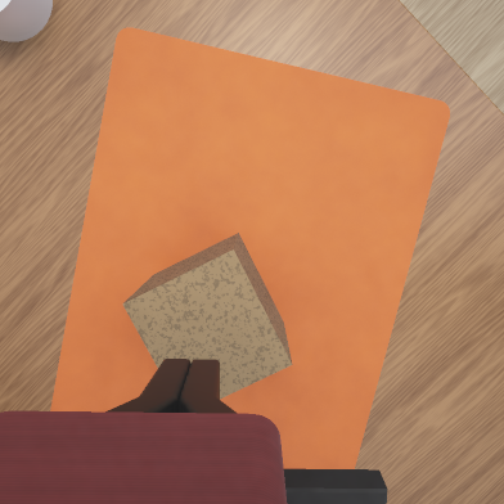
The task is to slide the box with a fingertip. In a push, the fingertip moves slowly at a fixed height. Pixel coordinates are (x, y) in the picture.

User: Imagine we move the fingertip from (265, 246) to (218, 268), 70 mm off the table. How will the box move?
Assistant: It slides, and turns counterclockwise by about 20° (seen from above).
